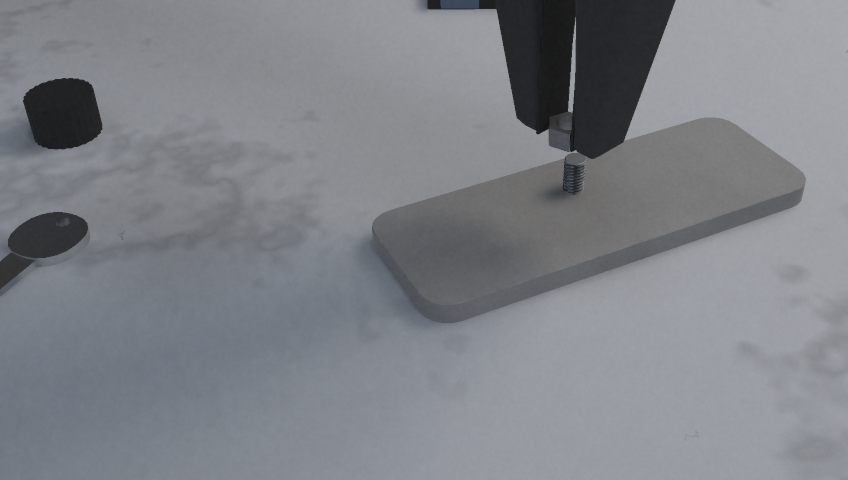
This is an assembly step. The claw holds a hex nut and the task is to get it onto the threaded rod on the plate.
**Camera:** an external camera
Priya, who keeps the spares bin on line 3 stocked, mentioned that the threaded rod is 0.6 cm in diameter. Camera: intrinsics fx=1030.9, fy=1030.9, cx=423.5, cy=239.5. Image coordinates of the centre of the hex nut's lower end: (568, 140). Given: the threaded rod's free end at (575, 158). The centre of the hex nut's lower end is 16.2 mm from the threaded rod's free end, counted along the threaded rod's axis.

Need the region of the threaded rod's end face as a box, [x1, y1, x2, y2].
[564, 152, 586, 164]
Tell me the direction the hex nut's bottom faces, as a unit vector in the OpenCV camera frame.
[0.03, 0.80, 0.60]
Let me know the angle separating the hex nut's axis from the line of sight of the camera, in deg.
59°
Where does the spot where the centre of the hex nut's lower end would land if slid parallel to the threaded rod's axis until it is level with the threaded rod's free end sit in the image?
(564, 195)
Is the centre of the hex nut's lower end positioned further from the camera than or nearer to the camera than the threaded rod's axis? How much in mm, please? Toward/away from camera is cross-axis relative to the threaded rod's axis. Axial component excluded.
Nearer, 17.7 mm
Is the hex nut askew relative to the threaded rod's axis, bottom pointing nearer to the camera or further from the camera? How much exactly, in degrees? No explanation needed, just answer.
0°
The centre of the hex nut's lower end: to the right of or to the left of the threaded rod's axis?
Left
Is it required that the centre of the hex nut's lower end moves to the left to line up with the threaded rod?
No
